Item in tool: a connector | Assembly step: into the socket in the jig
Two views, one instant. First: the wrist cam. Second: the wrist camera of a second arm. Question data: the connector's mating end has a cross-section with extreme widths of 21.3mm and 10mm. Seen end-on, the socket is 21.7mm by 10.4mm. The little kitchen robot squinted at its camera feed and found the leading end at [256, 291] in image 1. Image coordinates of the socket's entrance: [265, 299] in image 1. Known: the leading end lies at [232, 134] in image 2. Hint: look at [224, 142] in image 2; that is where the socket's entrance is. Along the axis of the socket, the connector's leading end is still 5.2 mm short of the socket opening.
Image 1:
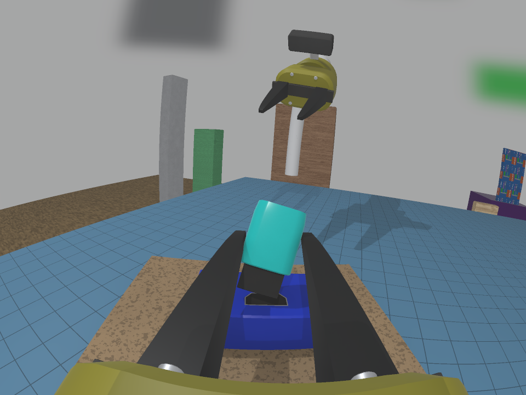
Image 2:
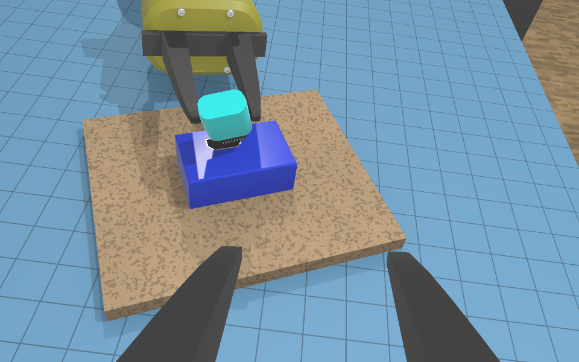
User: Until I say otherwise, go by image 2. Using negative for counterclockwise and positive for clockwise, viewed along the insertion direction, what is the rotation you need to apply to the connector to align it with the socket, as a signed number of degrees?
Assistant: -6°
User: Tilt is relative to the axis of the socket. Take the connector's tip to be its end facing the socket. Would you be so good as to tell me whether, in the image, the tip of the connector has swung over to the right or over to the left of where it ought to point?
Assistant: It has swung 8° over to the right.
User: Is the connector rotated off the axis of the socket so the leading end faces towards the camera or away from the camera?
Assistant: Away
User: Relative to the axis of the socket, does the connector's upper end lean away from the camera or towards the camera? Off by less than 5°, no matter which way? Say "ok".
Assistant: Towards
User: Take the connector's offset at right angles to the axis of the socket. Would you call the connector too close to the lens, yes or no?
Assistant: No
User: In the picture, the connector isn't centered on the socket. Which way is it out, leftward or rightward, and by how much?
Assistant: Rightward, 5.0 mm
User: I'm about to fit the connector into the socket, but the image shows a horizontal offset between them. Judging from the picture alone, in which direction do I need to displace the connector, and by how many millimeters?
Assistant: Left, 5.0 mm.
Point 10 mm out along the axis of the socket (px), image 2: [224, 131]
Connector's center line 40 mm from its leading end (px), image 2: [223, 109]
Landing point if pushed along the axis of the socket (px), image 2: [232, 140]
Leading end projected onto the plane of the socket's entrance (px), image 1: [256, 299]
